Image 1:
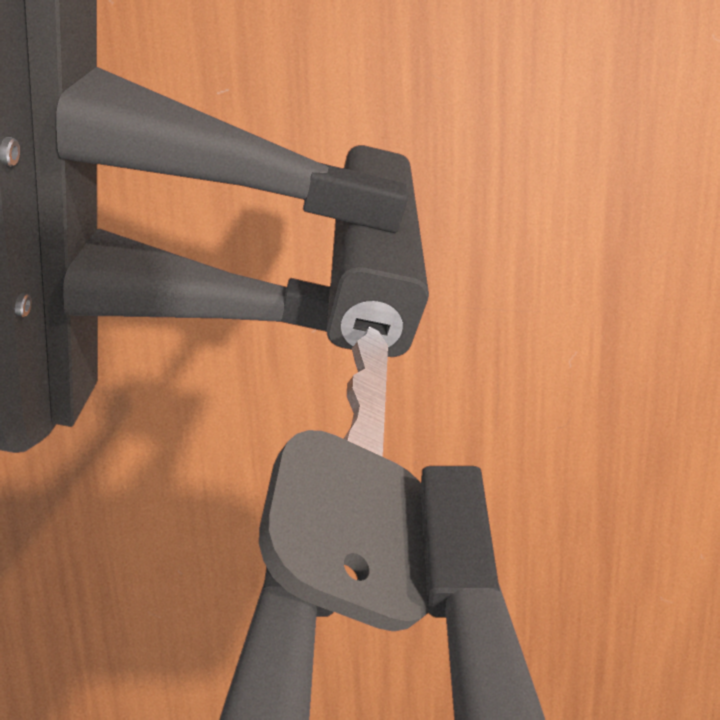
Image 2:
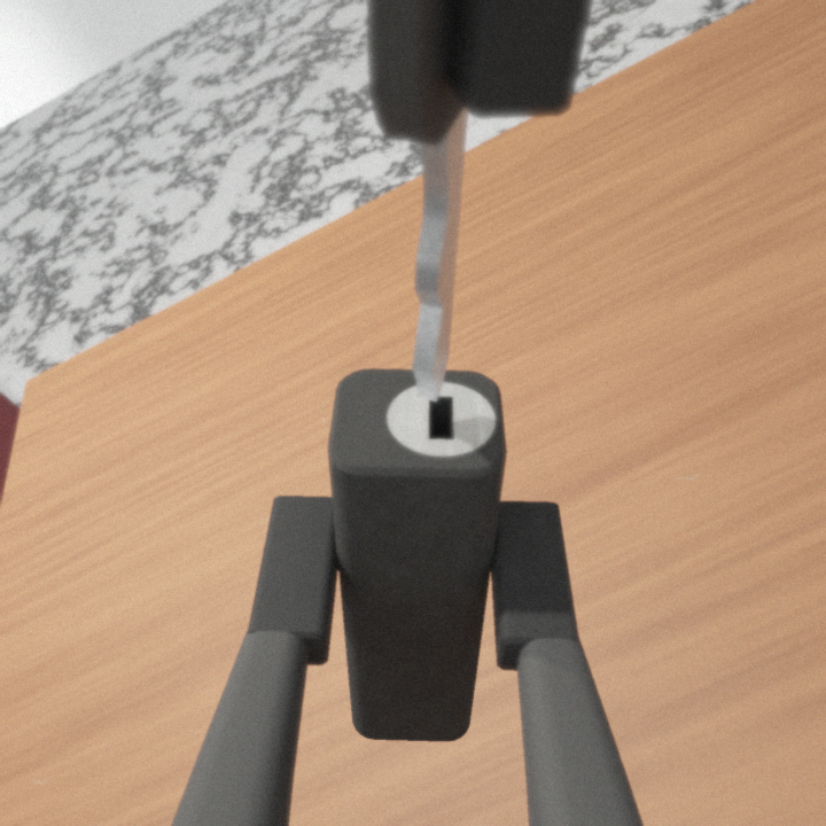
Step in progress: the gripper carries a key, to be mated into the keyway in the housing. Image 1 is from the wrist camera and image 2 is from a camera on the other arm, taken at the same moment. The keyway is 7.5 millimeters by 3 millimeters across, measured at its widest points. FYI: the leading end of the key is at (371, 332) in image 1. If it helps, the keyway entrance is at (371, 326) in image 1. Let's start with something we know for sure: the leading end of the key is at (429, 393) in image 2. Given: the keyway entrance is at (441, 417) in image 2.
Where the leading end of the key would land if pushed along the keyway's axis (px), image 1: (370, 320)
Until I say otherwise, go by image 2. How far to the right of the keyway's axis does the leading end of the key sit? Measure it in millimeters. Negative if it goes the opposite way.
-1.5
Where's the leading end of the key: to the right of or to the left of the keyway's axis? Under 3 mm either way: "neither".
neither
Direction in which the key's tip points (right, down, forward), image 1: [0.07, -0.61, 0.79]
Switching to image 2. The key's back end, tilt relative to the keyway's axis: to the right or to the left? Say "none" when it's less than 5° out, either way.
none
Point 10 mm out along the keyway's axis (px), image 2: (444, 351)
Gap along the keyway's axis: 4.3 mm
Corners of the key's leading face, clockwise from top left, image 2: (422, 384), (441, 389), (436, 401), (417, 396)
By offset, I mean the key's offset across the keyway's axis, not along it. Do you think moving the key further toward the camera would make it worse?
Yes
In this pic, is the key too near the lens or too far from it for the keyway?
Too near
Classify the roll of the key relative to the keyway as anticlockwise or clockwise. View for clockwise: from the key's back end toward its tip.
Clockwise
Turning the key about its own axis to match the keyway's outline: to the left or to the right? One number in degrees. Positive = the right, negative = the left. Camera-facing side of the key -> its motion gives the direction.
16.8
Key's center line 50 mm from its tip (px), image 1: (353, 540)
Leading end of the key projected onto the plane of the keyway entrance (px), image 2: (428, 420)
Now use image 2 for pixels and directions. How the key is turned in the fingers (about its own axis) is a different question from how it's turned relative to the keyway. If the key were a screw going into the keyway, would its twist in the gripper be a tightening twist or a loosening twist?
It would be a tightening twist of 31.8 degrees.
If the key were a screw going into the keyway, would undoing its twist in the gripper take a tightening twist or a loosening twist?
It would take a loosening twist of 31.8 degrees.
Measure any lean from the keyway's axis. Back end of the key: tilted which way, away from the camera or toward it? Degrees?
Toward the camera, 3.2°
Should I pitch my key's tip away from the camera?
No.
